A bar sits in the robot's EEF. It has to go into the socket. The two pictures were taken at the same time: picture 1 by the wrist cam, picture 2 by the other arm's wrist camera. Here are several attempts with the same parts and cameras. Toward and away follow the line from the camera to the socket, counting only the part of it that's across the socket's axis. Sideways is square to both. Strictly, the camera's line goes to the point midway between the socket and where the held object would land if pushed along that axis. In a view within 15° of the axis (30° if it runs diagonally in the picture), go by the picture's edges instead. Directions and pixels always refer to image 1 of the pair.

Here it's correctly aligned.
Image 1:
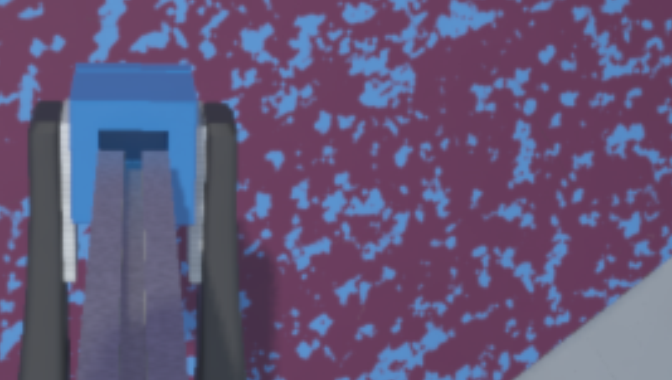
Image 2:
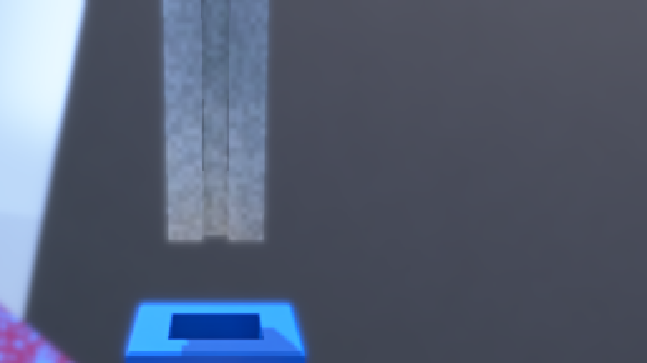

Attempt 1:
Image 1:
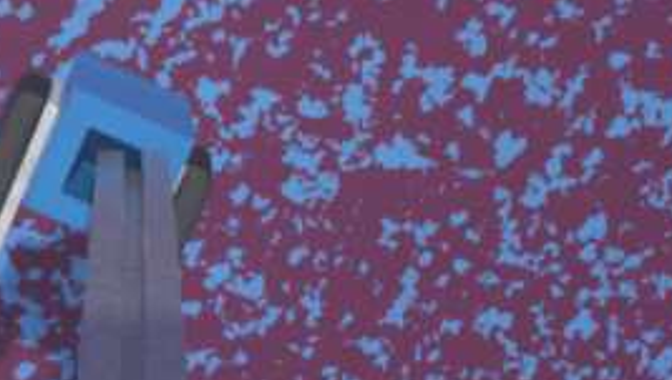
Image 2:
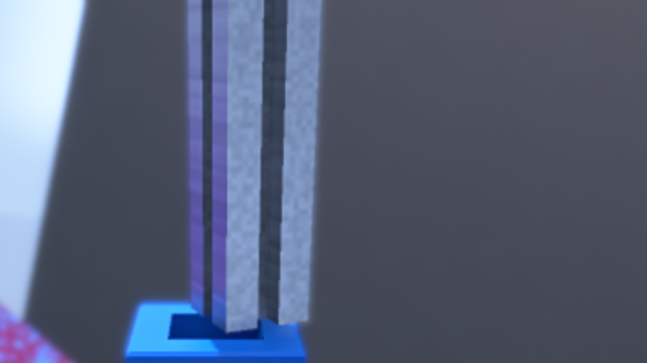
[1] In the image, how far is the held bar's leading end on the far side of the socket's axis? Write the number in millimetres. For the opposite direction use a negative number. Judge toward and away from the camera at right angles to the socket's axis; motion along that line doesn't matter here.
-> 1.1
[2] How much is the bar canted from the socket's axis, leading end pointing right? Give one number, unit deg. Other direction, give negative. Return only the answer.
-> 0

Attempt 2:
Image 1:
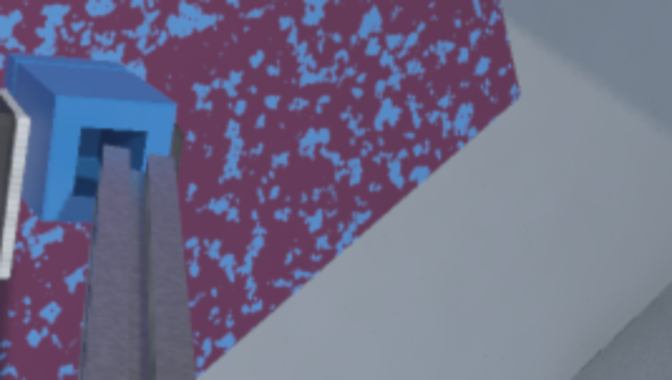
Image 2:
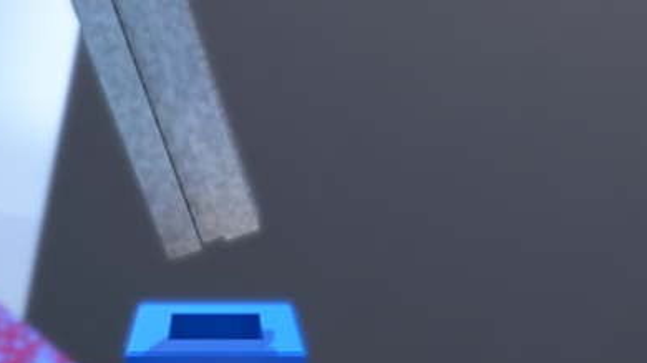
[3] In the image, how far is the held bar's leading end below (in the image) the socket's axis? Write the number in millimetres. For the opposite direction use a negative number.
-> 0.0
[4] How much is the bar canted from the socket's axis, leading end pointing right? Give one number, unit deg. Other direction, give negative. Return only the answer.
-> 20

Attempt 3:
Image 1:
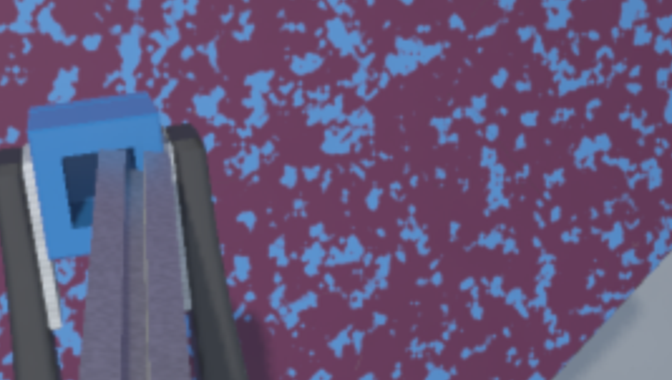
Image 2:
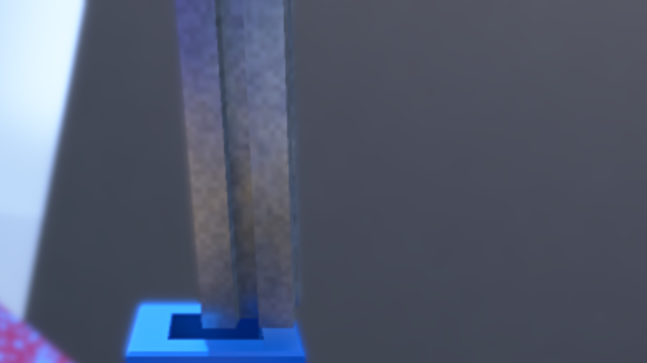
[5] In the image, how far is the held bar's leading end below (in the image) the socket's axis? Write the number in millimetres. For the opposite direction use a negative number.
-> -0.7
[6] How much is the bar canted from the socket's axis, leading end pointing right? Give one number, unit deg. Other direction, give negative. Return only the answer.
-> 3

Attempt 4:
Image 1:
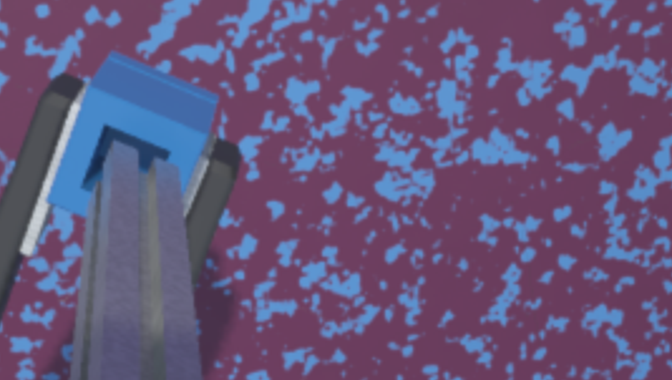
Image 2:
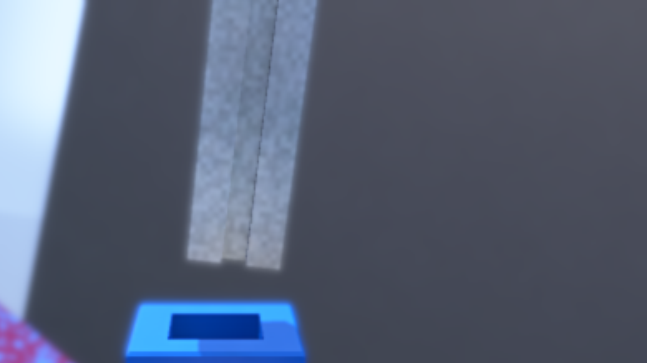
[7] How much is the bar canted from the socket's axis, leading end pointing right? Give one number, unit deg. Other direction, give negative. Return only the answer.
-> -6
